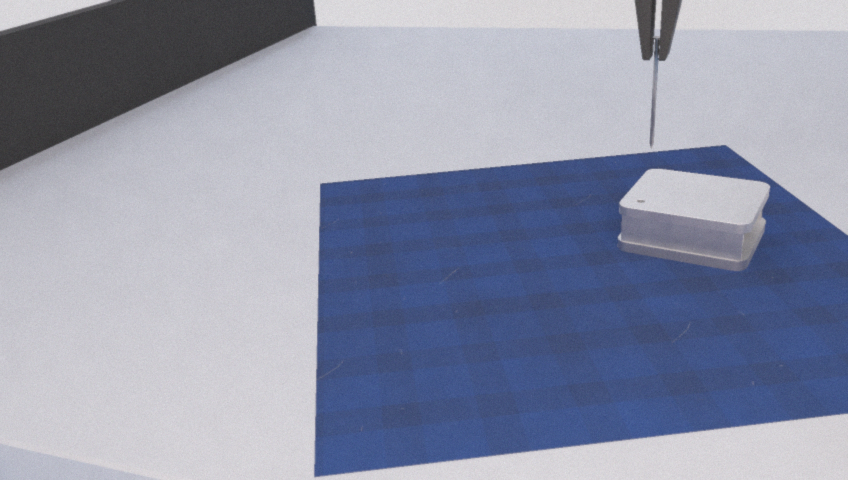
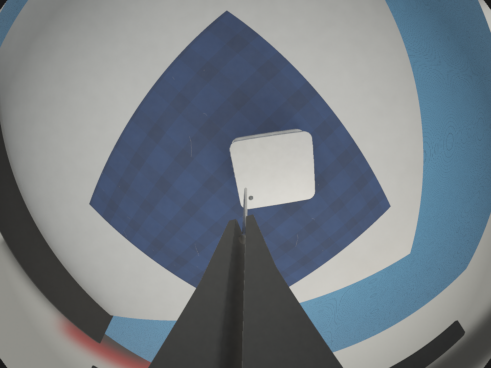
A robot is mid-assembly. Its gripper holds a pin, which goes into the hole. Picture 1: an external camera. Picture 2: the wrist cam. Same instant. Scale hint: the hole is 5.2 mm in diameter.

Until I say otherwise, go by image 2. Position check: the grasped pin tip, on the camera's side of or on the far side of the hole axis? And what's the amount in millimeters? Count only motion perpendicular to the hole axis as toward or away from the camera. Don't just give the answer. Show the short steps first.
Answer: Image 2: tip at (245, 187), hole at (250, 198)
Image 1: tip at (651, 149), hole at (640, 200)
Let g be the gap along the axis, d the offset away from image 2's camera, and s the offset to the right in image 2
s ≈ -4.6 mm
In image 2 it looks -9.4 mm out along the axis: 0.43 g + 0.9 d + 0.02 s = -9.4
In image 1 it looks 34.0 mm out along the axis: 0.92 g - 0.36 d - 0.15 s = 34.0
Solving: g = 27.1 mm, d = -23.3 mm
Final answer: camera's side, 23.3 mm

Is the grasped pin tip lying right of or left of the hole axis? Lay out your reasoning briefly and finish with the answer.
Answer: Tip at (245, 187), hole at (250, 198)
Gap along the axis ≈ 27.1 mm
Pushed straight in, it lands at (245, 177)
Its miss has a component of 4.5 px left
Scale that way ≈ 0.98 px/mm
Offset = 4.5 / 0.98 = 4.6 mm
Final answer: left
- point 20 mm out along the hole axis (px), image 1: (642, 171)
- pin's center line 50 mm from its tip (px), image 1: (655, 73)
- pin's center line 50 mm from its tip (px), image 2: (245, 217)
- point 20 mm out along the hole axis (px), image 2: (251, 207)
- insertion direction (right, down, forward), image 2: [0.00, -0.36, 0.93]
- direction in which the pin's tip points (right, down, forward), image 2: [0.01, -0.35, 0.94]
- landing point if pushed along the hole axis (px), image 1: (649, 187)

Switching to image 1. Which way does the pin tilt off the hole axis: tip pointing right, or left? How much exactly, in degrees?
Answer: 0°
